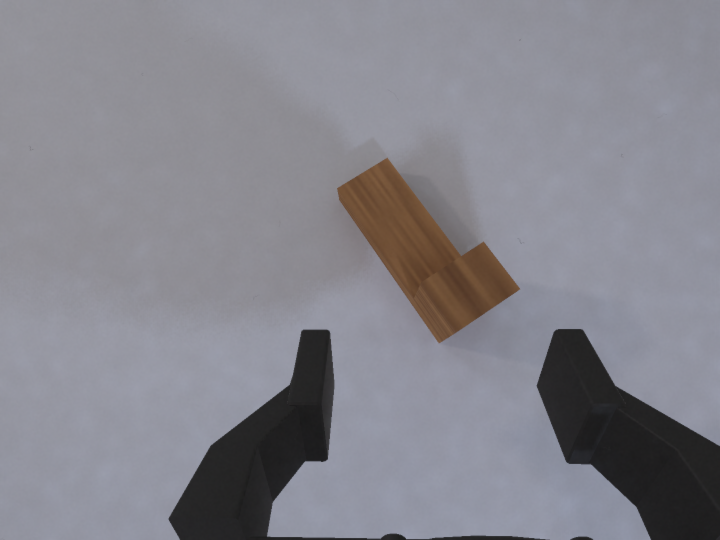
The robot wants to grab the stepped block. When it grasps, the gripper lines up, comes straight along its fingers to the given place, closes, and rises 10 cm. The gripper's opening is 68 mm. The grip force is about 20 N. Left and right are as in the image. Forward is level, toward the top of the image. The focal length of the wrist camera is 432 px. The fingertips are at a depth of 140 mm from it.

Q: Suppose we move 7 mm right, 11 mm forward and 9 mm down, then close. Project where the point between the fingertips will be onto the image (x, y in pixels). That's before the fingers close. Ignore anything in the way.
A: (451, 327)

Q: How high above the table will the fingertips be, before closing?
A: 50 mm

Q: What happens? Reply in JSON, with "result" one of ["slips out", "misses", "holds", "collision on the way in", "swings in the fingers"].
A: {"result": "misses"}
